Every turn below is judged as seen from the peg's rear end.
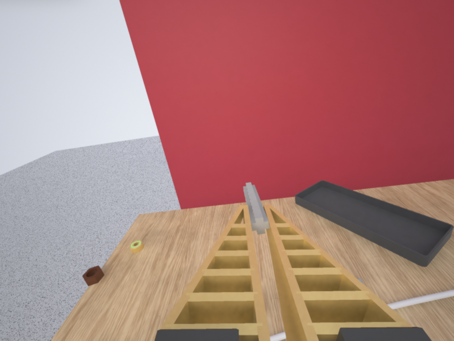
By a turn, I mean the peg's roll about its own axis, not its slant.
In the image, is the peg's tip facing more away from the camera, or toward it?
away
